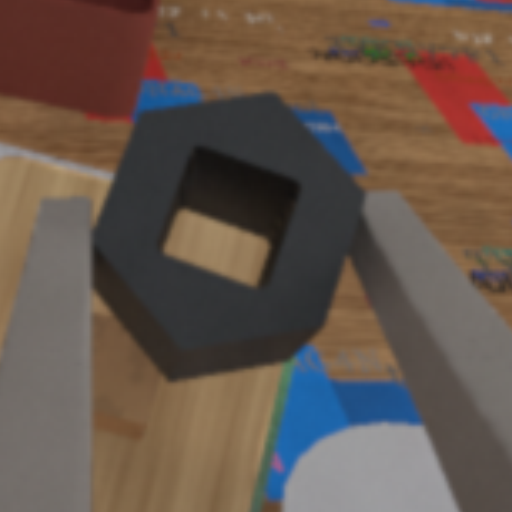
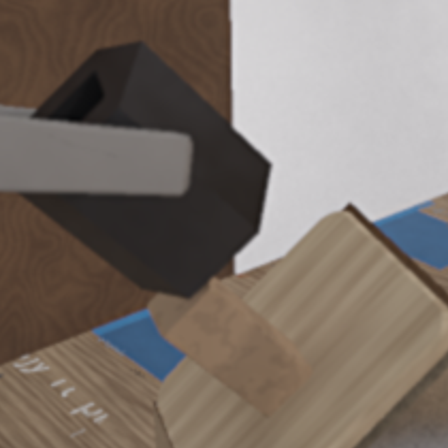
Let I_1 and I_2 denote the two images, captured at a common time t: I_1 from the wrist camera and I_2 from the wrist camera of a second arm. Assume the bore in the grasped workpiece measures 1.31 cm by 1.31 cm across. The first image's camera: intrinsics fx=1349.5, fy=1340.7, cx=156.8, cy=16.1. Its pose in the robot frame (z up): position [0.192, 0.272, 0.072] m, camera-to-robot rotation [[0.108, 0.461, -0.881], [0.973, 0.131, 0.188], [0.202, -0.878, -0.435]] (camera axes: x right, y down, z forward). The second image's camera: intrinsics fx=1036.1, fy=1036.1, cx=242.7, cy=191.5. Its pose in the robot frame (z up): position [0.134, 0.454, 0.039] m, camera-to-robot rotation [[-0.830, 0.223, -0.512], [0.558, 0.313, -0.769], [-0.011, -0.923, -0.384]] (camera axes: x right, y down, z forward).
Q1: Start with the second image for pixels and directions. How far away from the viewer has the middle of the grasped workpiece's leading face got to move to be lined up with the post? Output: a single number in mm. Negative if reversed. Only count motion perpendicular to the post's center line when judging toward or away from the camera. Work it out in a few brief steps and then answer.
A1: Leading end at (207, 228), post at (177, 296)
Gap along the axis ≈ 10.1 mm
Pushed straight on, it lands at (246, 261)
Its miss has a component of 30.7 px toward the viewer
Scale that way ≈ 2.78 px/mm
Offset = 30.7 / 2.78 = 11.0 mm
So: 11.0

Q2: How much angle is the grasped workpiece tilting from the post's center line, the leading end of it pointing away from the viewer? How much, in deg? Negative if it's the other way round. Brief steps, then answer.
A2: Leading end at (207, 228)
30 mm back along its center line: (79, 118)
If it were straight, that would be at (79, 117)
The difference has a component of 0.1 px toward the viewer
At about 2.08 px/mm, that's 0.1 / 2.08 = 0.0 mm
Its back end leans asin(0.0 / 30) = 0° that way
So: 0

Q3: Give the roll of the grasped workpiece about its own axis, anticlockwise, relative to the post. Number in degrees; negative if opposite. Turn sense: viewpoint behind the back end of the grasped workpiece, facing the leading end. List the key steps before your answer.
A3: Across its leading end, its midline runs from (146, 286) to (270, 168)
Matched to the post, that would run from (148, 290) to (267, 165)
So it's rolled about 5° clockwise
So: -5

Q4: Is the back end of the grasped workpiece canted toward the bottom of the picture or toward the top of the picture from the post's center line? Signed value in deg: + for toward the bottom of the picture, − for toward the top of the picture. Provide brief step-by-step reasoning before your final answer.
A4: Leading end at (207, 228)
30 mm back along its center line: (79, 118)
If it were straight, that would be at (79, 117)
The difference has a component of 0.7 px toward the bottom of the picture
At about 6.39 px/mm, that's 0.7 / 6.39 = 0.1 mm
Its back end leans asin(0.1 / 30) = 0° that way
So: 0

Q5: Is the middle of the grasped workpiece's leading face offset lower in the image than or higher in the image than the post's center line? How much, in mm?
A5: Higher, 12.7 mm

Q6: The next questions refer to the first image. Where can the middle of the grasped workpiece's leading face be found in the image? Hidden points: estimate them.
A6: (209, 269)

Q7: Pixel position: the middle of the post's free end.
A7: (115, 366)

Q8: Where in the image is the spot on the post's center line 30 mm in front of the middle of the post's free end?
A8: (116, 333)

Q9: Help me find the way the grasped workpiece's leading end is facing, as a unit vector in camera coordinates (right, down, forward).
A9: [-0.04, 0.37, 0.93]

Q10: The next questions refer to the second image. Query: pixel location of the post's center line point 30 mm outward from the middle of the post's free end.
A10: (56, 200)

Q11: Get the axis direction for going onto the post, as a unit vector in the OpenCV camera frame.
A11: [0.65, 0.59, 0.47]

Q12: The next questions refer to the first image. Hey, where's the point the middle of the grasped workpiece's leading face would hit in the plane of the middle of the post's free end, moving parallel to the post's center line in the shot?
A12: (204, 283)
